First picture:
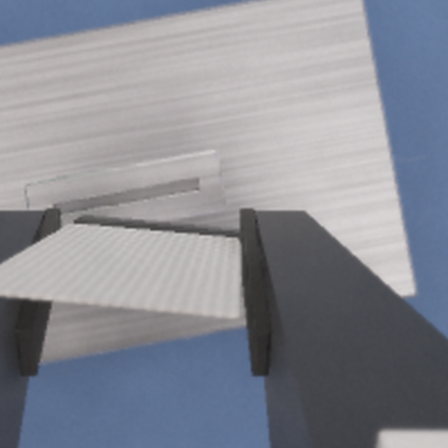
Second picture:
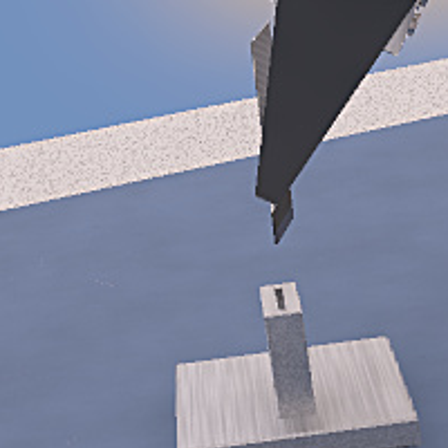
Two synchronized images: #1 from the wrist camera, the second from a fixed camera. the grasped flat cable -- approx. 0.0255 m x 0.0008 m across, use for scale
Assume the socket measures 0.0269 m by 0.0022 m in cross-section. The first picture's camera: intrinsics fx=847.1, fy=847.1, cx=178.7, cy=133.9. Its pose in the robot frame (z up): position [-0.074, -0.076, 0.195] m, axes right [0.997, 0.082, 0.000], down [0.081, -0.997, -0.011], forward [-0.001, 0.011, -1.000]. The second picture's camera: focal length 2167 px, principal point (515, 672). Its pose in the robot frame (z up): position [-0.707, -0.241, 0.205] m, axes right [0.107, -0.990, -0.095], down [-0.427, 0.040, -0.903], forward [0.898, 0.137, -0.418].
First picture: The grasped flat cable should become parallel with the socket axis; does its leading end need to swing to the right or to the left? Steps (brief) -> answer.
Leading end at (161, 224)
50 mm back along its center line: (113, 284)
If it were straight, that would be at (151, 270)
The difference has a component of 38.2 px to the left
At about 9.88 px/mm, that's 38.2 / 9.88 = 3.9 mm
Its back end leans asin(3.9 / 50) = 4° that way, so its leading end points to the right
So: left
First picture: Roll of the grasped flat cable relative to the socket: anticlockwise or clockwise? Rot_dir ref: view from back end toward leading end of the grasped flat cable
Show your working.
Across its leading end, its midline runs from (85, 217) to (239, 230)
Matched to the socket, that would run from (86, 237) to (238, 210)
So it's rolled about 15° clockwise
So: clockwise
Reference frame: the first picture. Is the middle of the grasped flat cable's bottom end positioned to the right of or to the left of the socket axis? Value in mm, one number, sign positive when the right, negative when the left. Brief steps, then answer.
Leading end at (161, 224), socket at (125, 197)
Gap along the axis ≈ 18.6 mm
Pushed straight in, it lands at (163, 214)
Its miss has a component of 38.5 px to the right
Scale that way ≈ 5.49 px/mm
Offset = 38.5 / 5.49 = 7.0 mm
So: 7.0
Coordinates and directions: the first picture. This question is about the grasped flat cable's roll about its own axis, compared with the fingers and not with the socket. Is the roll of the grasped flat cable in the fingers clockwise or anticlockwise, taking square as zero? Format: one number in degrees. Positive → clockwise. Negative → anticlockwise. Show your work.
Across its leading end, its midline runs from (85, 217) to (239, 230)
Square in the fingers, that would run from (85, 223) to (239, 224)
So it's rolled about 5° clockwise
So: 5
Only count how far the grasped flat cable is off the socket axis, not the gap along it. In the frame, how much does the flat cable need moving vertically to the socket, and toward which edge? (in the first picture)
3.1 mm, toward the top edge
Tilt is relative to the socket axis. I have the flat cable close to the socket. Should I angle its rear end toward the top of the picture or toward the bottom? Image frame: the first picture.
Top
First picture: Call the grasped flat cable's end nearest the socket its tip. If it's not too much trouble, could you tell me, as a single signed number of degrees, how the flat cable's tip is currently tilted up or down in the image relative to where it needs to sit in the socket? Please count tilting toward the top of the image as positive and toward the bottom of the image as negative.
+2°
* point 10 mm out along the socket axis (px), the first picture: (121, 201)
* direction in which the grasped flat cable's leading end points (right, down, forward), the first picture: [0.08, -0.02, 1.00]
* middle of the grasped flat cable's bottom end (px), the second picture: (284, 230)
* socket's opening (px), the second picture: (280, 298)
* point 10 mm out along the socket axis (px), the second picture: (275, 265)
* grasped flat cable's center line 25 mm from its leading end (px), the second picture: (274, 148)
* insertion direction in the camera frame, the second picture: [0.09, 0.90, 0.42]
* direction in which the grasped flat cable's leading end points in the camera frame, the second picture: [0.07, 0.87, 0.49]
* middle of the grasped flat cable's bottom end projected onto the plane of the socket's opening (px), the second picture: (293, 291)
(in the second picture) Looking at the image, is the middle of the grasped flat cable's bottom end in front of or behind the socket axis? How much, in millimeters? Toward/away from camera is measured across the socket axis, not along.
behind, 6.4 mm
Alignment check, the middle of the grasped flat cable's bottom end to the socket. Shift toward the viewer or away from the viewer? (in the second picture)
toward
